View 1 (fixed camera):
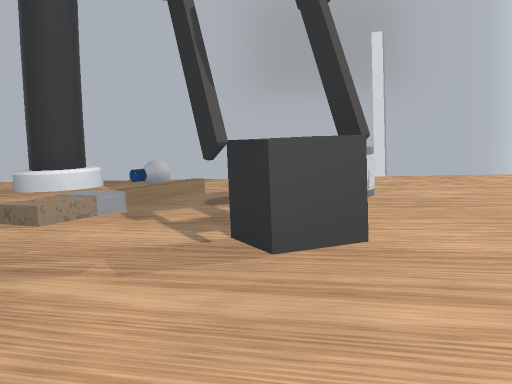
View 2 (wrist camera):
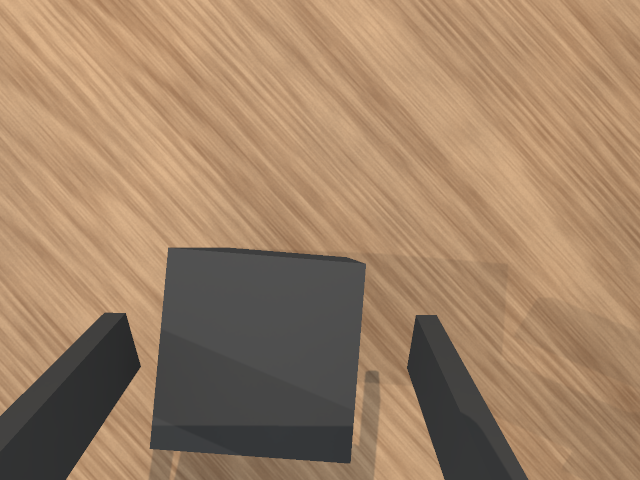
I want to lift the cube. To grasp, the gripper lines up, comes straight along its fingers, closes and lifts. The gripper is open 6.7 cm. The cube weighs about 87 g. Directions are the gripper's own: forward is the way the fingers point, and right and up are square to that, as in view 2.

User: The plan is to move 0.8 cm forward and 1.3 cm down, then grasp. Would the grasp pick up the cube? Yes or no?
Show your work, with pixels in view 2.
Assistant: Open fingertips: [161, 355] and [396, 356]
Their height above the table: 2.8 cm
Way in: clear.
The fingers overlap it by 2.3 cm from their tips.
Width at the pads: 4.5 cm
Once gripped, the pads press on it head-on.
Weight: about 87 g
Center of mass: [272, 329]
The pads can hold that.
Answer: Yes

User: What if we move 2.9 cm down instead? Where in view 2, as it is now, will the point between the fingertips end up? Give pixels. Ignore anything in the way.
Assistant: [278, 420]

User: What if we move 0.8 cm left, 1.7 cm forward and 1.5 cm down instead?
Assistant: [257, 338]
